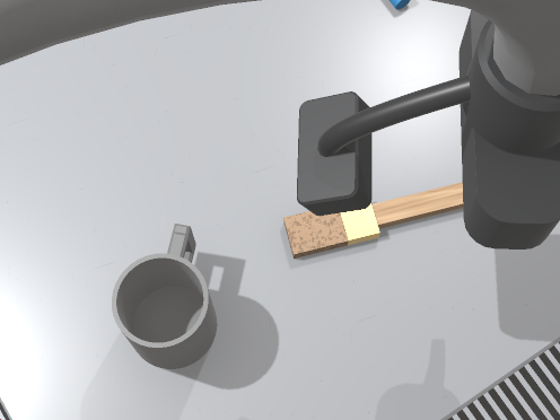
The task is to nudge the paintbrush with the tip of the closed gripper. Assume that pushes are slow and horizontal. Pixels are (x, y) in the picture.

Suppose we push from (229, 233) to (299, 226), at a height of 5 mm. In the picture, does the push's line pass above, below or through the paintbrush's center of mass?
Through it

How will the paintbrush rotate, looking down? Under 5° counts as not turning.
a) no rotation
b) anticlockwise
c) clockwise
a
